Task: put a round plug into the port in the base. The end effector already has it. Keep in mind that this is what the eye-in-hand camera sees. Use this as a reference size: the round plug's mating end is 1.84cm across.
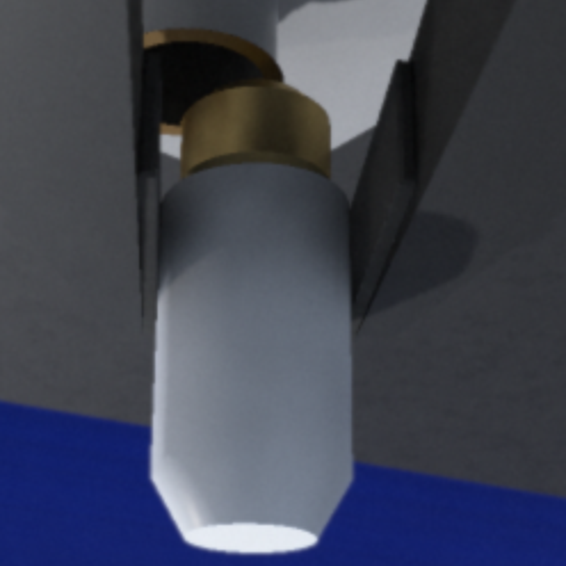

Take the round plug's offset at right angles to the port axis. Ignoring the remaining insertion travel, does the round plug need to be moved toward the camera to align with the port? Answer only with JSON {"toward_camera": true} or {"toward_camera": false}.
{"toward_camera": true}

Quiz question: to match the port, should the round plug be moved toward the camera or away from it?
Toward it

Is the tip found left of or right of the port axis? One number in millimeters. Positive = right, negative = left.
8.5

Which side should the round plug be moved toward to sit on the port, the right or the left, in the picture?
left
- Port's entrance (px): (187,86)
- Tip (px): (255,107)
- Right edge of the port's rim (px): (264,86)
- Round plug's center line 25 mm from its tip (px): (253,293)
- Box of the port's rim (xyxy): [110, 40, 264, 126]
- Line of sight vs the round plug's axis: 58°
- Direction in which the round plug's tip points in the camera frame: [0.04, -0.96, 0.29]
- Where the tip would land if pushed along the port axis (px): (255,96)
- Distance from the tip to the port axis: 8.8 mm
